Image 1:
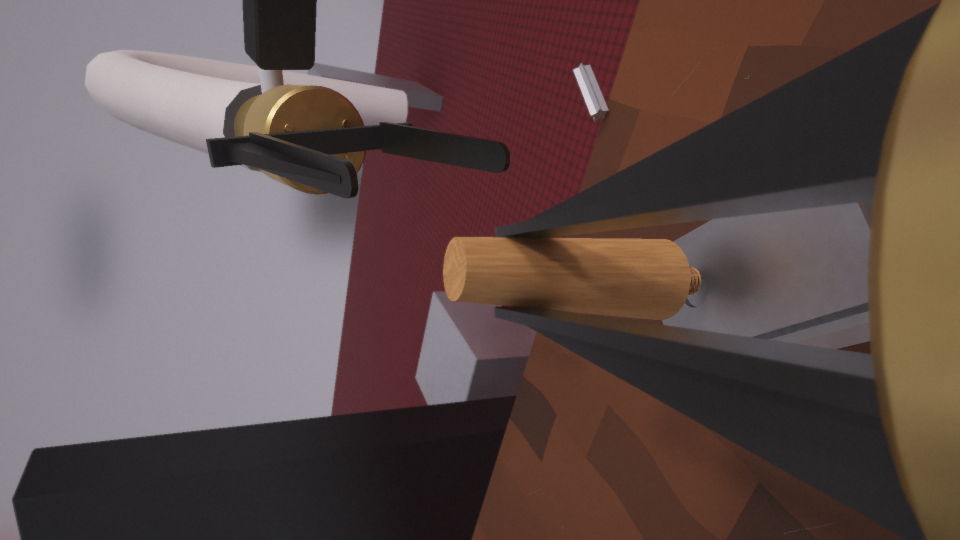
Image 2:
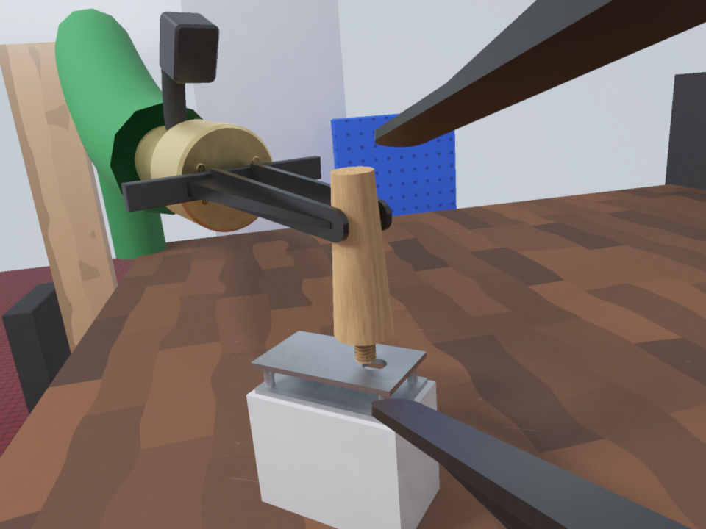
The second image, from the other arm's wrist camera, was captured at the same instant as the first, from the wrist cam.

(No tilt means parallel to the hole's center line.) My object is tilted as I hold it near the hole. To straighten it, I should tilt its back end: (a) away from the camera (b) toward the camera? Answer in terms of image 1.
b
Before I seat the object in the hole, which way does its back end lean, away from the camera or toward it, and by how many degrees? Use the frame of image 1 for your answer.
Away from the camera, by 3 degrees.
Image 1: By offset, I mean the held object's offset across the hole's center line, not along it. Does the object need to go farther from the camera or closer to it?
Farther from the camera, by 2 mm.
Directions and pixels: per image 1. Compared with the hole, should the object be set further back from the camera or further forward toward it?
Further back
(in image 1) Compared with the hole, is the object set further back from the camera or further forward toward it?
Further forward
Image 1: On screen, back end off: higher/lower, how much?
Higher, 2°
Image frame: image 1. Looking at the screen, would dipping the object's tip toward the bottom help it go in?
No
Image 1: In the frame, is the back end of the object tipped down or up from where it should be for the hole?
up
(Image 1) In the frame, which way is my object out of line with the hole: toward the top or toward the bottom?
top
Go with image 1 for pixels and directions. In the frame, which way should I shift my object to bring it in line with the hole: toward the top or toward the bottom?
bottom
